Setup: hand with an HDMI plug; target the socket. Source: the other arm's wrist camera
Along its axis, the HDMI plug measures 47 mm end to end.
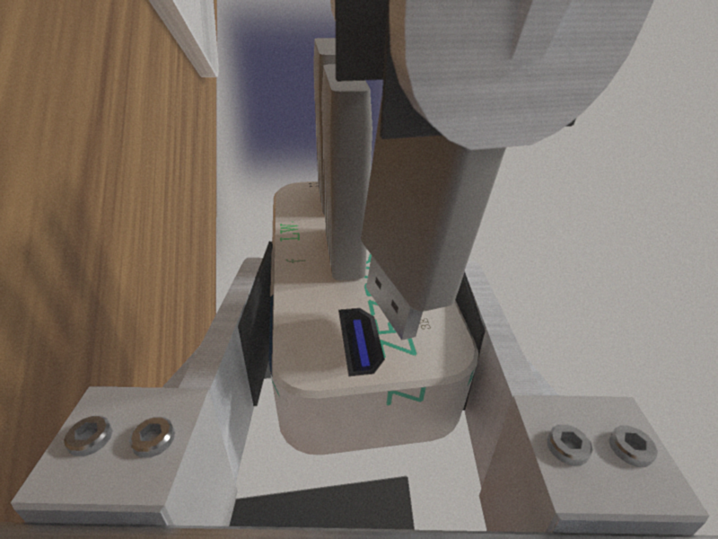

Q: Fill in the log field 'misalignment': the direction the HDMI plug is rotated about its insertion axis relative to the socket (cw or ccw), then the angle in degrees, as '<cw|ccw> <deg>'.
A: ccw 15.3
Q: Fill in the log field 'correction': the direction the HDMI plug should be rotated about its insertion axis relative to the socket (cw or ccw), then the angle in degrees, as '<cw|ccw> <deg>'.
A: cw 15.3
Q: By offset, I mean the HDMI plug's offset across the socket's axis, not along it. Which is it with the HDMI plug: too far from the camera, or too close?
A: Too far from the camera, 1.5 mm.
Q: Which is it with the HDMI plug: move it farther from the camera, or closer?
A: Move it closer to the camera, 1.5 mm.
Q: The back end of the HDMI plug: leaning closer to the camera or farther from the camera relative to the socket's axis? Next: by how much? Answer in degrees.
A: 2.3° farther
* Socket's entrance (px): (361, 338)
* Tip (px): (393, 310)
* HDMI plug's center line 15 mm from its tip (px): (410, 239)
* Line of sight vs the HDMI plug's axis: 49.3°
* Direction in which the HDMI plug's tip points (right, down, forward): [-0.12, 0.80, 0.59]
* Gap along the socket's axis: 6.3 mm
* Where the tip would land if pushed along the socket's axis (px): (391, 335)
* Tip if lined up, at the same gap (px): (362, 314)
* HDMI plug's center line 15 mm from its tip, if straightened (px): (401, 240)
